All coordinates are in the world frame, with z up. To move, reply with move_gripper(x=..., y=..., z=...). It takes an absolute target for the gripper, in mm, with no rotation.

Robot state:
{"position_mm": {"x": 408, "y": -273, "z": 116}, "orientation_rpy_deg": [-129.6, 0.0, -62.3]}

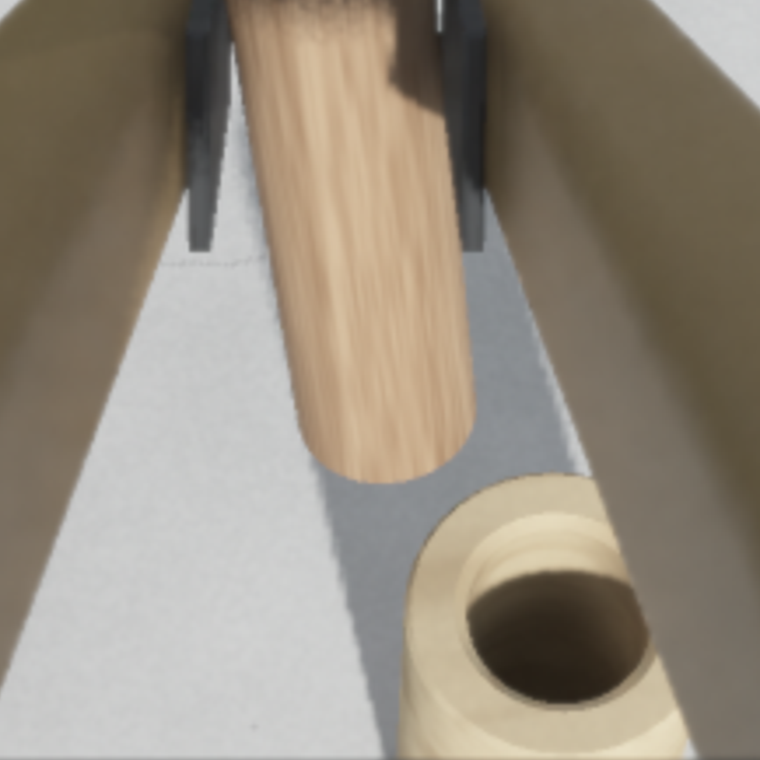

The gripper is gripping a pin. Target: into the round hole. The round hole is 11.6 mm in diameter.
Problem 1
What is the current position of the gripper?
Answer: {"x": 408, "y": -273, "z": 116}
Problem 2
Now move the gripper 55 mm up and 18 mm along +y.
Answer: move_gripper(x=408, y=-255, z=171)
